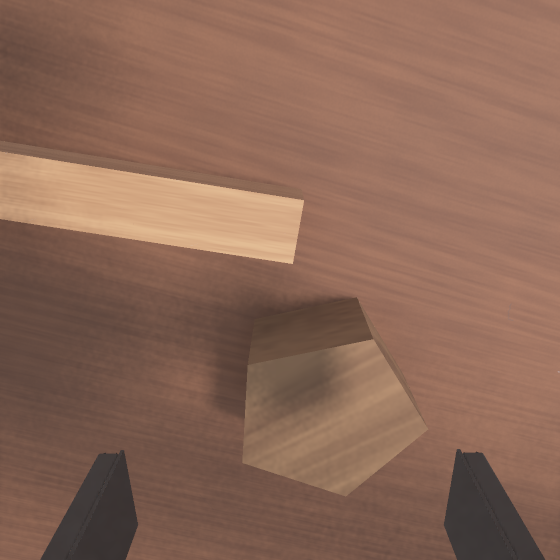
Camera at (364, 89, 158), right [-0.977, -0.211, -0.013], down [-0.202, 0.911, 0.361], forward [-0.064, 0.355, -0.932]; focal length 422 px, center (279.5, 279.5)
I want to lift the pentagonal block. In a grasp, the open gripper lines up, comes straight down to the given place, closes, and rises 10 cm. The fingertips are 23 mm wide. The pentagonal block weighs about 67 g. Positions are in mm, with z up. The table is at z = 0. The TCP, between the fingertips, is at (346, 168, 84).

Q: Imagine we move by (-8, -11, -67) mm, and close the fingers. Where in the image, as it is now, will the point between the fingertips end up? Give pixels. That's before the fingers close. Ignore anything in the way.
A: (316, 322)

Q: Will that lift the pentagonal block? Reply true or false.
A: true

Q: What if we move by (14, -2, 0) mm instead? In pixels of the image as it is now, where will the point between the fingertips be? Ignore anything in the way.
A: (233, 473)

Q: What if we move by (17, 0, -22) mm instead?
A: (231, 413)
